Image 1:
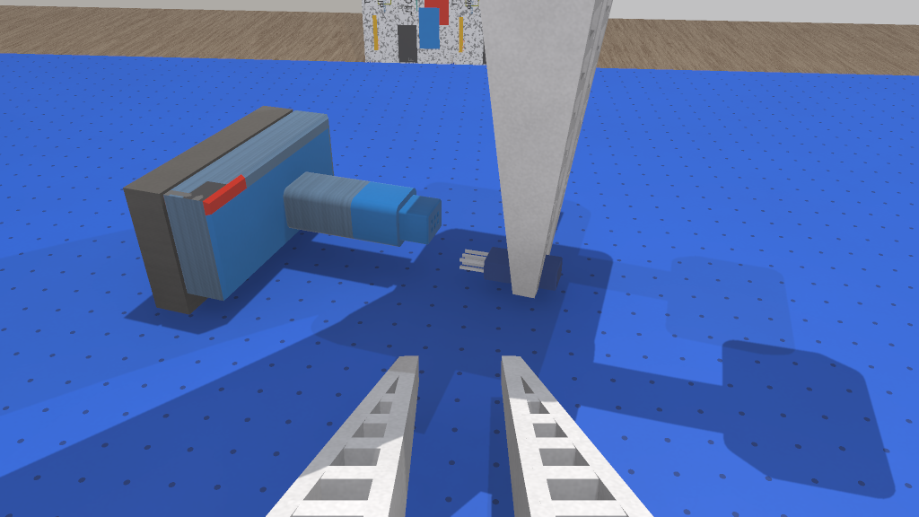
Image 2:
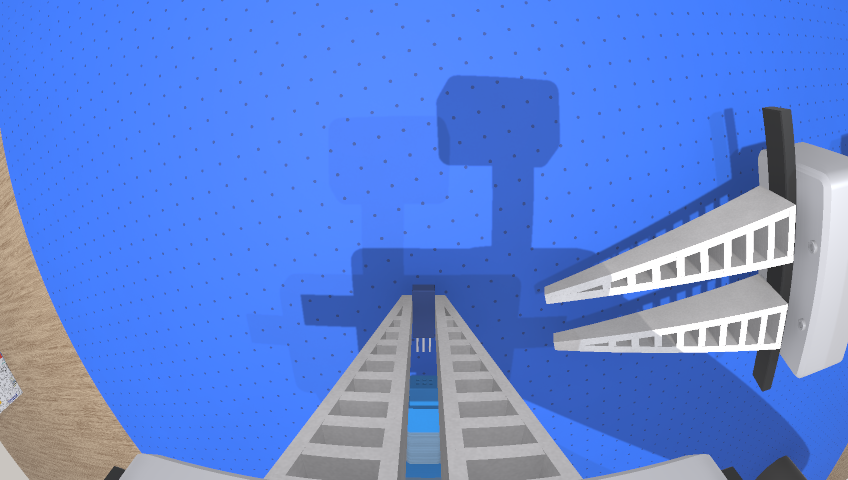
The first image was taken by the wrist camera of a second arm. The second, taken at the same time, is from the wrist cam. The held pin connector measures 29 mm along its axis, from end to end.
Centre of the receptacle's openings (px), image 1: [435, 221]
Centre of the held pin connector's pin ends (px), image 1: [462, 258]
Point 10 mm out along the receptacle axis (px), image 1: [468, 227]
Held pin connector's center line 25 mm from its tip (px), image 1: [546, 271]
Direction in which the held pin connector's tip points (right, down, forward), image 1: [-0.95, -0.15, 0.27]
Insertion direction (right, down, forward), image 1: [-0.95, -0.17, 0.25]
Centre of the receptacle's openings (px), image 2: [424, 381]
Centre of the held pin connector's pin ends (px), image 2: [423, 349]
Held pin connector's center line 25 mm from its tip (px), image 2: [423, 296]
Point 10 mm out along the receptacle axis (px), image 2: [424, 361]
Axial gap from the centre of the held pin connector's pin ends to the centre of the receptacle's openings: 8 mm
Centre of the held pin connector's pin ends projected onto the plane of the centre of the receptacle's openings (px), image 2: [423, 365]
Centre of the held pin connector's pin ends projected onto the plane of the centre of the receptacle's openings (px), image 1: [436, 254]
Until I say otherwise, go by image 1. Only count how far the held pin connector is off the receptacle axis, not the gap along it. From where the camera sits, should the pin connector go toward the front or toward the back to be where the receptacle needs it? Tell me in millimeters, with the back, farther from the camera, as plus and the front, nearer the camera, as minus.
-6 mm
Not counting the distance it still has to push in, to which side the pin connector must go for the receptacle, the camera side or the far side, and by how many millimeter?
To the camera side, 6 mm.
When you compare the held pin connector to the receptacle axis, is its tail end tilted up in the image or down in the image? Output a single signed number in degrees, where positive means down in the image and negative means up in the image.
-1
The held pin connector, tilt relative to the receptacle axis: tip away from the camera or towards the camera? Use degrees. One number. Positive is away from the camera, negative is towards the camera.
1
